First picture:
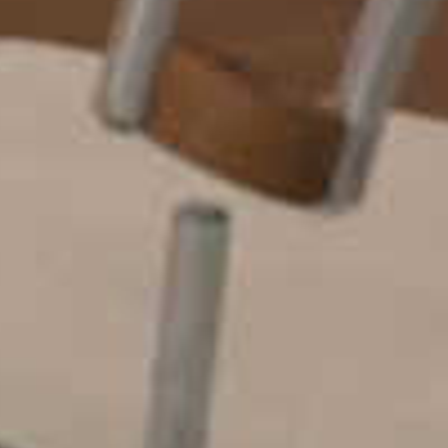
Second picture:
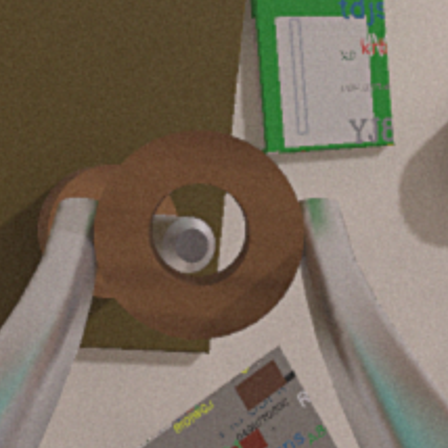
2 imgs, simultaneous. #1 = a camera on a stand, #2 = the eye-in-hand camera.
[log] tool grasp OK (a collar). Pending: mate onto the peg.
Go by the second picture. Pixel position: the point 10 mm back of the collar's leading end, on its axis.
x=198, y=233
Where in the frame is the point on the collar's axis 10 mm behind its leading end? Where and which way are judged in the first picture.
x=250, y=102
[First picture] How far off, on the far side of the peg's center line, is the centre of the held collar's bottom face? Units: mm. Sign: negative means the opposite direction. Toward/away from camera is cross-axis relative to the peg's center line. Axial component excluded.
-2.5
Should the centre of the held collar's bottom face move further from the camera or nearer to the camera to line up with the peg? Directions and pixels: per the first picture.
further
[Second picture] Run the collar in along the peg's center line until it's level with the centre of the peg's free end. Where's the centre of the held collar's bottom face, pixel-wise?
x=184, y=227
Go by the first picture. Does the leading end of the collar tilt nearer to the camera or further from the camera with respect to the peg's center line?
nearer
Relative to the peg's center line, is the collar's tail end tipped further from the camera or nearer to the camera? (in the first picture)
further
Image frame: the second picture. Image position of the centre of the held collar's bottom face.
x=198, y=229
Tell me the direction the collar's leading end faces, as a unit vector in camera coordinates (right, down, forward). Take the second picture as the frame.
[0.00, 0.00, 1.00]
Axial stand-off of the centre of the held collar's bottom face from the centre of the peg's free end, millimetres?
6.7 mm
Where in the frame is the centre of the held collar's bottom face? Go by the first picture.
x=220, y=164
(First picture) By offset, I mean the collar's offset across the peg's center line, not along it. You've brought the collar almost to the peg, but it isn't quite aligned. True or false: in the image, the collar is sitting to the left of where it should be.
False
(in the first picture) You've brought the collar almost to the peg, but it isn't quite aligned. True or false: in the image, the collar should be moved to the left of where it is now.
True
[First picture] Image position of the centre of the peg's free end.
x=202, y=203
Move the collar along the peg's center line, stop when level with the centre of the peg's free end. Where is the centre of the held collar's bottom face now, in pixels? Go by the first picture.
x=215, y=209
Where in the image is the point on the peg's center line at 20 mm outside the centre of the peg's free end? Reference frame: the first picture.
x=217, y=70
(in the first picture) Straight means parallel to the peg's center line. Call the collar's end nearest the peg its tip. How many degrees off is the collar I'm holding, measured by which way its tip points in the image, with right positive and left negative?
-19°
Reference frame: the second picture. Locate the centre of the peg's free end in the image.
x=192, y=245
